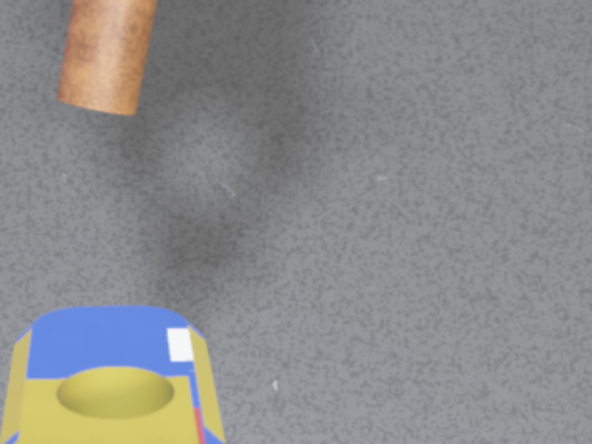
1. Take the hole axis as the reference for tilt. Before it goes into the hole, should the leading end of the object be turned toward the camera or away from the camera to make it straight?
away

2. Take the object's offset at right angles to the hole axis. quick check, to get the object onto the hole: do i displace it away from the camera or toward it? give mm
toward the camera, 36 mm

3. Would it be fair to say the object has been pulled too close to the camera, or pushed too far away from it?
pushed

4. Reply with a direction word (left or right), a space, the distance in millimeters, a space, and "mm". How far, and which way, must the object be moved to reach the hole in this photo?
right 1 mm

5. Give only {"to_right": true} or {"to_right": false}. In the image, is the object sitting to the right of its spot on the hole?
{"to_right": false}

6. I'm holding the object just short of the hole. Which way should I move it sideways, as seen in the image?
Right.

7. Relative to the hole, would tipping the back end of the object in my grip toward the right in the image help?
No

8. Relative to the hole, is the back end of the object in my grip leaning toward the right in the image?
Yes

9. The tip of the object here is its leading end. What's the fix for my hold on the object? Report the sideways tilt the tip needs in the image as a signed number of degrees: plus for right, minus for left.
12°
